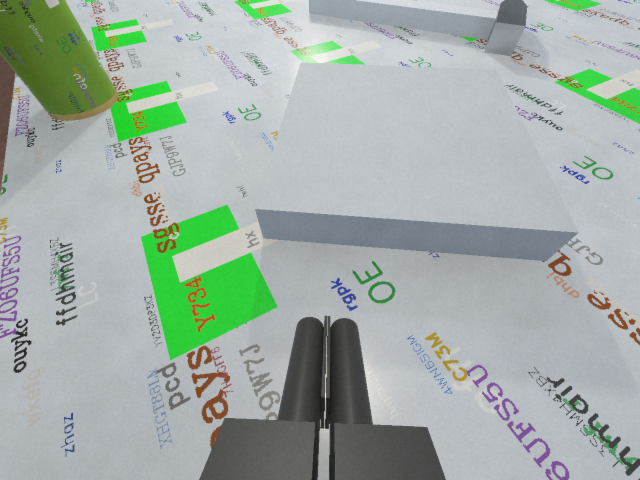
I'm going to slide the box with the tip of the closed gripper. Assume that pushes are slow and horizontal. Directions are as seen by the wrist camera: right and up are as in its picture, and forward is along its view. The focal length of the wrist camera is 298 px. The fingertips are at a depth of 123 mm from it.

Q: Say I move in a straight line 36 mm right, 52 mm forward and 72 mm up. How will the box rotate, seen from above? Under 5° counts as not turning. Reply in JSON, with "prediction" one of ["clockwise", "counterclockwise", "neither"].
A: {"prediction": "neither"}

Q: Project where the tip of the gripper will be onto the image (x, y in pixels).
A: [386, 178]

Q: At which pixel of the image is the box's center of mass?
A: [397, 140]

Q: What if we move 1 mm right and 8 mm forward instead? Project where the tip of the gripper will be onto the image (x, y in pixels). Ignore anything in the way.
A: [329, 322]

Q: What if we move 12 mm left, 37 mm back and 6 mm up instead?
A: [288, 343]

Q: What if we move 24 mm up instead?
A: [327, 269]
